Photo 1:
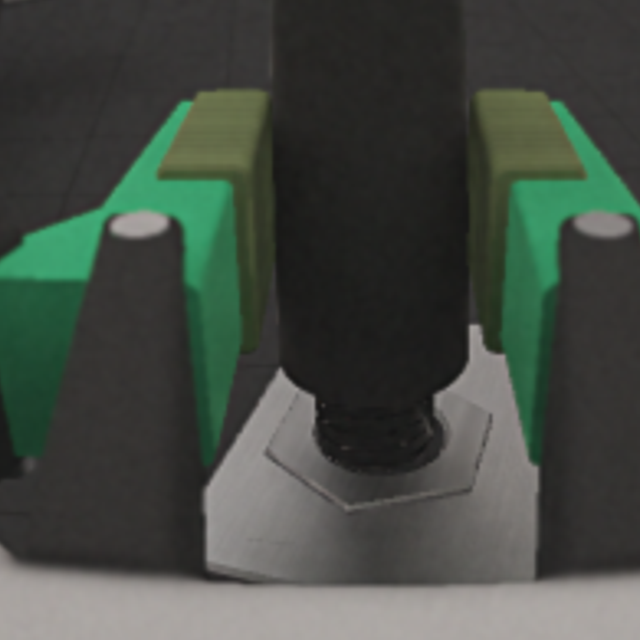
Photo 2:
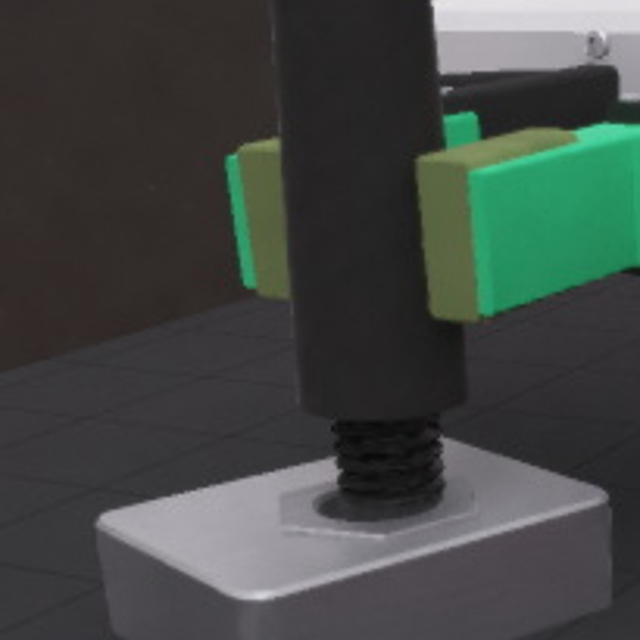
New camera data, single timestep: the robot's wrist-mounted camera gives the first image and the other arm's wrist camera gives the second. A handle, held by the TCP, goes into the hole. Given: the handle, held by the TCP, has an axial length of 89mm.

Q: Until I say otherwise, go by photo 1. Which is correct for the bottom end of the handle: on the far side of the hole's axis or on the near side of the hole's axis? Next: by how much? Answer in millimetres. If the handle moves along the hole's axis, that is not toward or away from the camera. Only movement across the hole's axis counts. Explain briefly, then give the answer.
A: Photo 1: tip at (375, 437), hole at (381, 431)
Photo 2: tip at (392, 492), hole at (377, 501)
Let g be the gap along the axis, d the offset away from photo 1's camera, and s the offset to the right in photo 1
s ≈ -0.8 mm
In photo 1 it looks -0.8 mm out along the axis: 0.78 g + 0.62 d = -0.8
In photo 2 it looks 1.1 mm out along the axis: 0.95 g - 0.22 d + 0.2 s = 1.1
Solving: g = 0.8 mm, d = -2.3 mm
Answer: Near side, 2.3 mm
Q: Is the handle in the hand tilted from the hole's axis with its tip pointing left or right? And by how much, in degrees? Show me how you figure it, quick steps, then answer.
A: Tip at (375, 437)
50 mm back along its center line: (369, 80)
If it were straight, that would be at (376, 81)
The difference has a component of 7.0 px left
At about 8.94 px/mm, that's 7.0 / 8.94 = 0.8 mm
Its upper end leans asin(0.8 / 50) = 1° that way, so its tip points right
Answer: Right, 1°
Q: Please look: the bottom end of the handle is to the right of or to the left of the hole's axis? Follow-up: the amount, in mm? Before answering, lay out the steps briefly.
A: Tip at (375, 437), hole at (381, 431)
Gap along the axis ≈ 0.8 mm
Pushed straight in, it lands at (375, 441)
Its miss has a component of 6.2 px left
Scale that way ≈ 7.41 px/mm
Offset = 6.2 / 7.41 = 0.8 mm
Answer: Left, 0.8 mm
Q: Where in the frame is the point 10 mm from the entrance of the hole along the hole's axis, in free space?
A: (381, 371)
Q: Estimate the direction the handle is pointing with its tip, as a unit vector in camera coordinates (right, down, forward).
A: [0.02, 0.94, 0.35]
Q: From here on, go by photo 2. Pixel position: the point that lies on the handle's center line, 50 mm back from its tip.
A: (362, 131)
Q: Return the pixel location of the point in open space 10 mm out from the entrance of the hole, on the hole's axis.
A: (371, 433)
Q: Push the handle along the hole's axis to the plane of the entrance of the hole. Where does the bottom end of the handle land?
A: (392, 497)
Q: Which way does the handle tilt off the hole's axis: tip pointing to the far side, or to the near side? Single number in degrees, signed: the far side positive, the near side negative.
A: 1
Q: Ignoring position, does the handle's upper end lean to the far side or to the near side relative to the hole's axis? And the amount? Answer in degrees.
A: Near side, 1°
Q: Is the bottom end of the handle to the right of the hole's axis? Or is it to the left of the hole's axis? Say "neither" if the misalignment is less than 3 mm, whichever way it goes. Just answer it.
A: neither
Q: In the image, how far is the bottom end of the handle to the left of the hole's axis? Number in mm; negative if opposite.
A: -2.2
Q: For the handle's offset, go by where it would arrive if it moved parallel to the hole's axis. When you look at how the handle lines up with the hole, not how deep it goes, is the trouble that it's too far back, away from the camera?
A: Yes
